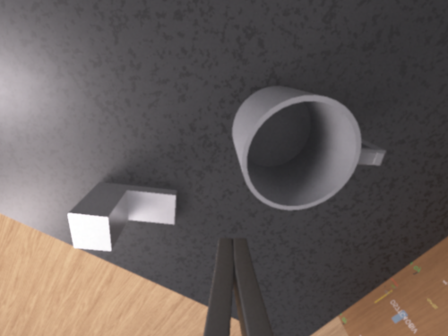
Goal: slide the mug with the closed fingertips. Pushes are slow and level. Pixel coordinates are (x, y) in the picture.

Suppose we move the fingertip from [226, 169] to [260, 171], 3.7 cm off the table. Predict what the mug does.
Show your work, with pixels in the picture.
In the picture, it goes mostly right.
The center of mass is at [288, 140].
The push's line passes below the center of mass.
Pushing right, below the center of mass, turns it counterclockwise.
Answer: It slides, and turns counterclockwise by about 15° (seen from above).
